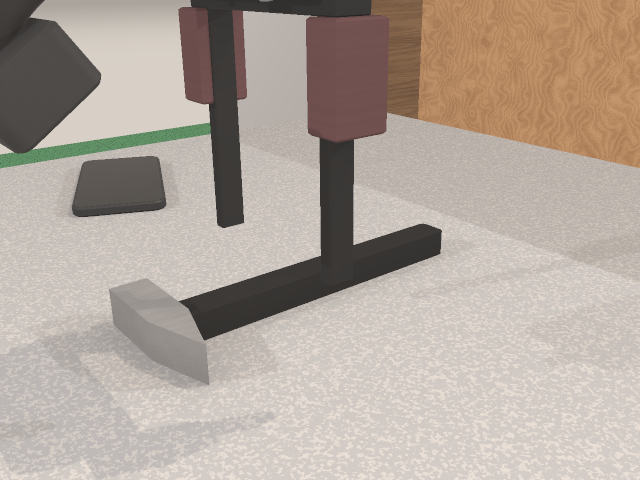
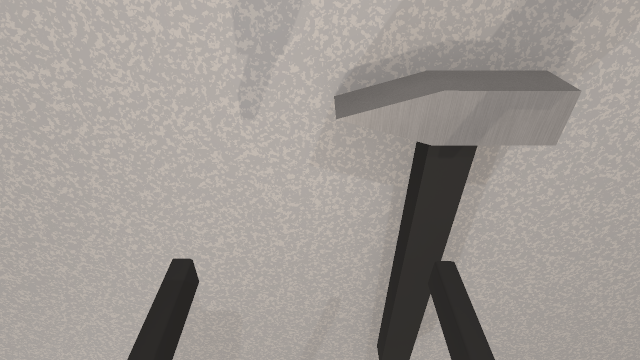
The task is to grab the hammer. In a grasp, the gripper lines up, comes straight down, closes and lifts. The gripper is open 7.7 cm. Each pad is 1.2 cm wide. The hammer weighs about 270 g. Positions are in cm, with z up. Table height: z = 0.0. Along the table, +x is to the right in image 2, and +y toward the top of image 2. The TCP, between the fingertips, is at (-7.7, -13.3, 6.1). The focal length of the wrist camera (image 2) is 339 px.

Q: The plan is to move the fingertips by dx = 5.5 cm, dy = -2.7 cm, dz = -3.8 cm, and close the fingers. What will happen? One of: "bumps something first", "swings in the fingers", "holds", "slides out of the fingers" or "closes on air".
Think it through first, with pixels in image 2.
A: Open fingertips: (350, 243) and (515, 245)
Their height above the table: 2.3 cm
Way in: clear.
Between the pads: nothing. They close 0.7 cm short of it.
Answer: closes on air

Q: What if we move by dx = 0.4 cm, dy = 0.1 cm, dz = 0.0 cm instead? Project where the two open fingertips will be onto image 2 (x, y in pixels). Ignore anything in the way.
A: (206, 269) and (442, 271)

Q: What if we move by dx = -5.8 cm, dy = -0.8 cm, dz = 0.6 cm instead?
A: (18, 301) and (255, 303)

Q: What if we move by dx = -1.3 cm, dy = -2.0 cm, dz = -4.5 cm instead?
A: (205, 222) and (369, 224)

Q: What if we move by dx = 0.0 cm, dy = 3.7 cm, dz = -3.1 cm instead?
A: (199, 125) and (427, 128)
